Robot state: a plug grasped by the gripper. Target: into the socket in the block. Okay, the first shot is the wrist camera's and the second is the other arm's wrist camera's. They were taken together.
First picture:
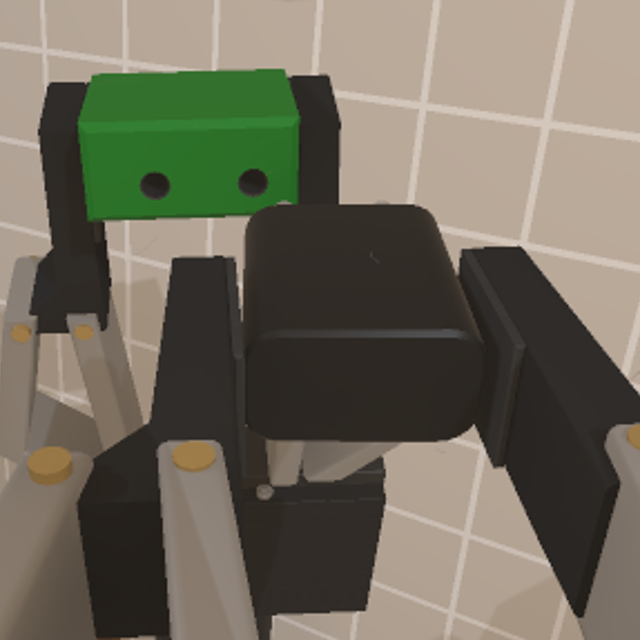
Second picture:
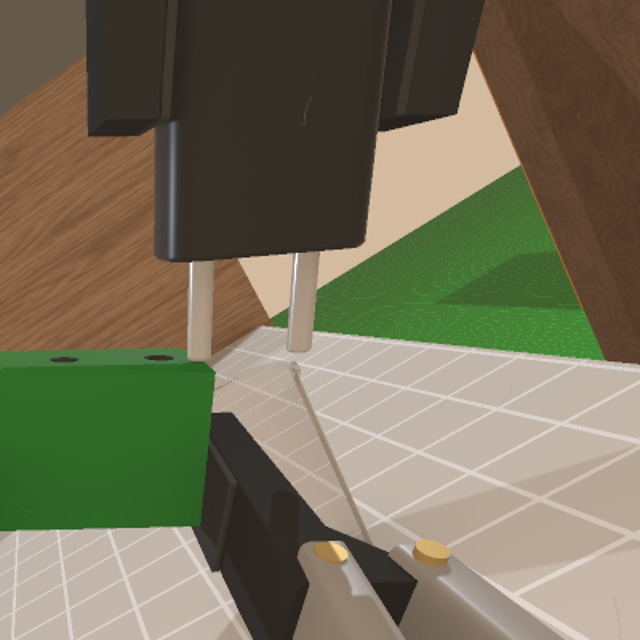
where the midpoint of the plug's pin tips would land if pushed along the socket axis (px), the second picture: (247, 361)

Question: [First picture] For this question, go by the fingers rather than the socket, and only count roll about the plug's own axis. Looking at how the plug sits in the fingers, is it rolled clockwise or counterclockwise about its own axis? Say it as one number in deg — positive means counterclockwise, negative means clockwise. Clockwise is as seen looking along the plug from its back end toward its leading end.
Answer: 0
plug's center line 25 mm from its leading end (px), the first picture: (342, 269)
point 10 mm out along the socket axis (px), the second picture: (114, 307)
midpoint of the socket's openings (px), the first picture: (204, 184)

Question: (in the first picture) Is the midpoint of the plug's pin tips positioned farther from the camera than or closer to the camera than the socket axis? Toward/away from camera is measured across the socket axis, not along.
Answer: farther

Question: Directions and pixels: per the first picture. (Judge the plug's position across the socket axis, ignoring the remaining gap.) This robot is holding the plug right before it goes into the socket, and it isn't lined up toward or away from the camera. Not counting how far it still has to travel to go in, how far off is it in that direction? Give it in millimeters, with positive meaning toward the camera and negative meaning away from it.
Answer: -10.0 mm
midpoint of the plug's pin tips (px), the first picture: (332, 210)
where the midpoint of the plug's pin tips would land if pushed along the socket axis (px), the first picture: (331, 207)
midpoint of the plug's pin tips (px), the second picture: (248, 355)
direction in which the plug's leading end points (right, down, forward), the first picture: [0.03, -0.54, 0.84]
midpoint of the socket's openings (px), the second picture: (111, 358)
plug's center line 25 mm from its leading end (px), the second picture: (256, 214)

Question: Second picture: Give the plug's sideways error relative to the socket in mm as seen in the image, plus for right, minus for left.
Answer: +25.7 mm

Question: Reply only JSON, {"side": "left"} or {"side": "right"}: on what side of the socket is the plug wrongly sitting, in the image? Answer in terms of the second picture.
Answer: {"side": "right"}

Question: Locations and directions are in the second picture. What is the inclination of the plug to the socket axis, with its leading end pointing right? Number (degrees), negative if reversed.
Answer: 4

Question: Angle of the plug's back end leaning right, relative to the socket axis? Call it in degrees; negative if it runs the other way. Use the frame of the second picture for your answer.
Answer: -4
